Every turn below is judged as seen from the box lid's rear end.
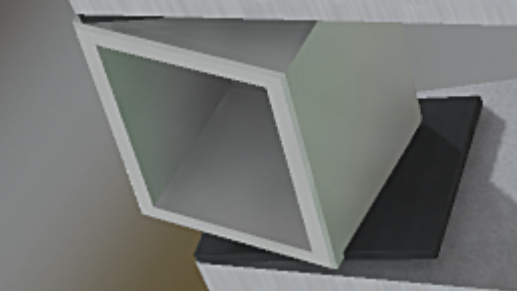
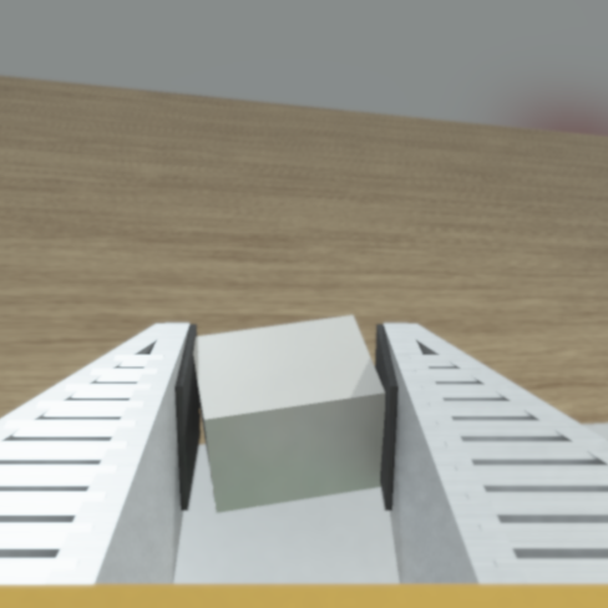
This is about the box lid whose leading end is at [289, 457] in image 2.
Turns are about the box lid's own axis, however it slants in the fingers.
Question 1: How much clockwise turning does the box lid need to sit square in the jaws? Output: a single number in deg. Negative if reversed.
+10
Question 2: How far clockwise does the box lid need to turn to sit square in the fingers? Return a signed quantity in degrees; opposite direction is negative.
+10
